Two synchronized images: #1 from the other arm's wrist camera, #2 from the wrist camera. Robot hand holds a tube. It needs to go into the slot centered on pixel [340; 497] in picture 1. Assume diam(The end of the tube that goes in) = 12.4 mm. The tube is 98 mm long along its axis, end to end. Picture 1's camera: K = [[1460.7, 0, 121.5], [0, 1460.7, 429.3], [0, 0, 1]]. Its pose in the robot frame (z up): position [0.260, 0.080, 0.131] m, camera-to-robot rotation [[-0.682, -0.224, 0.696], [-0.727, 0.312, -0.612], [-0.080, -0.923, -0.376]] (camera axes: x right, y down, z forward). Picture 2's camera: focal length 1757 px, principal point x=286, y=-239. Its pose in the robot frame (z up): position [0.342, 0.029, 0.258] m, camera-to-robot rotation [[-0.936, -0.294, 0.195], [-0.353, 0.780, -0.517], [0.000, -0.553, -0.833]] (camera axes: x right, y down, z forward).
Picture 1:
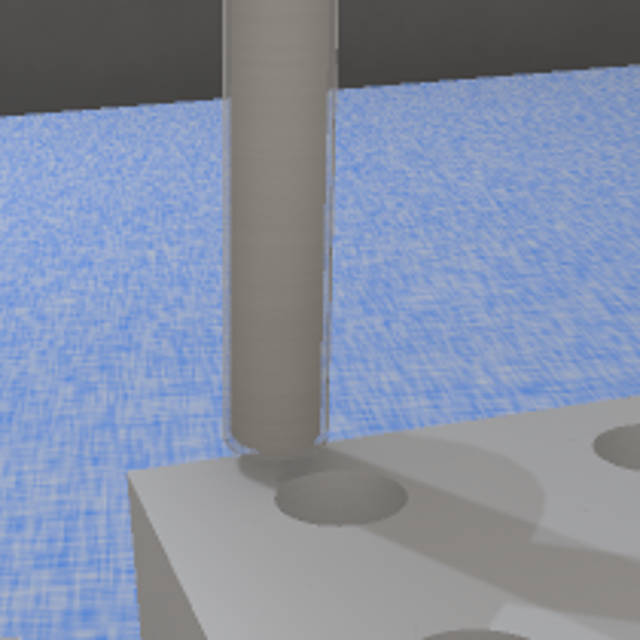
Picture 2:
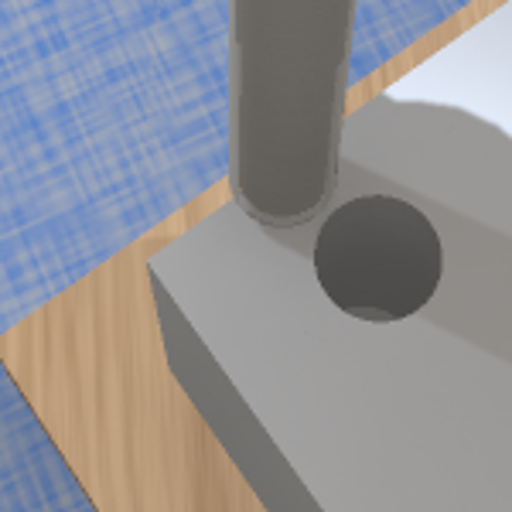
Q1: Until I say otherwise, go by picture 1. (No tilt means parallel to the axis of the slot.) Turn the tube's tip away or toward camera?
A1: away

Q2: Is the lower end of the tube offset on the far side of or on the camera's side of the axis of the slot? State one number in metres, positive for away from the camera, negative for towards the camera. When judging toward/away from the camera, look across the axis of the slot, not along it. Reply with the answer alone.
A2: 0.012

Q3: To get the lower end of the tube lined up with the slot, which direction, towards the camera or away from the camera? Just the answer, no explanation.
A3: Towards

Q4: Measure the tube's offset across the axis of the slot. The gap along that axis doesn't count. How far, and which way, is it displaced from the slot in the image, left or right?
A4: 7 mm left

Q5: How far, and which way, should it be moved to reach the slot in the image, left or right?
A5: 7 mm right
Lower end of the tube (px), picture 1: x=274, y=444
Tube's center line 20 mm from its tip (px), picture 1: x=276, y=279
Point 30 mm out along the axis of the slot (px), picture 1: x=333, y=233
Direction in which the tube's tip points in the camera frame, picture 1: [0.02, 0.95, 0.32]
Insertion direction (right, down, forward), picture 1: [0.08, 0.92, 0.38]
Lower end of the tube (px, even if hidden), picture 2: x=282, y=179
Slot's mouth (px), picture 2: x=378, y=257
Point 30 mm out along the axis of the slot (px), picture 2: x=391, y=161
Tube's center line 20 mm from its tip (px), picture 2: x=286, y=99
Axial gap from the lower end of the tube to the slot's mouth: 0.002 m
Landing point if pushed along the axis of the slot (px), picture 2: x=282, y=184
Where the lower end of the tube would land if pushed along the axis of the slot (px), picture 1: x=275, y=456

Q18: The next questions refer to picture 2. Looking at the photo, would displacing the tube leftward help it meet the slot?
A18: No
